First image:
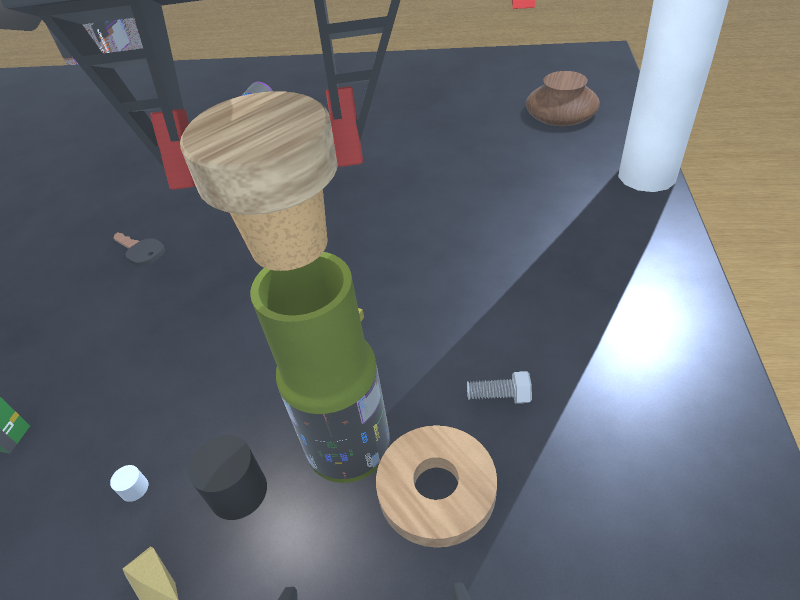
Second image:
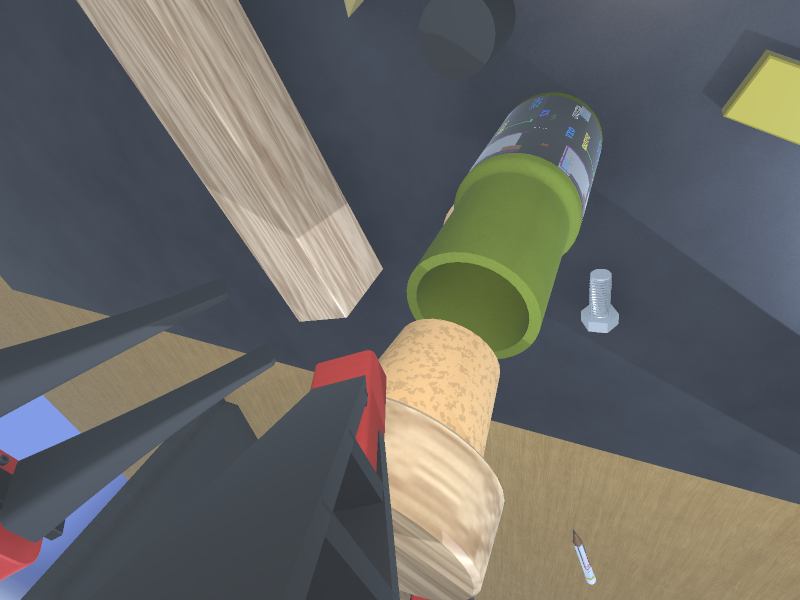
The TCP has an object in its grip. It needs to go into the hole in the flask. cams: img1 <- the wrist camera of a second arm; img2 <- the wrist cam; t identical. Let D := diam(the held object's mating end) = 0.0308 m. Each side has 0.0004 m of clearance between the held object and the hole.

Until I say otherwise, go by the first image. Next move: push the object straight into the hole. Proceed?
Yes. It's lined up and straight, so push it straight in.
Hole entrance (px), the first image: (301,283)
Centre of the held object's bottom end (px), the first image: (289,244)
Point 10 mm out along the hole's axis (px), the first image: (295,263)
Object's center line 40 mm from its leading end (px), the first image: (259,139)
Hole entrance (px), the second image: (470,310)
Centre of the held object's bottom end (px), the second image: (446,359)
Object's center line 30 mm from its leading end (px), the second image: (396,466)
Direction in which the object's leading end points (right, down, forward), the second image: [0.41, -0.63, 0.67]
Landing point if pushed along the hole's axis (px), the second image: (470,310)
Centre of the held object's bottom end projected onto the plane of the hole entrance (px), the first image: (301,283)
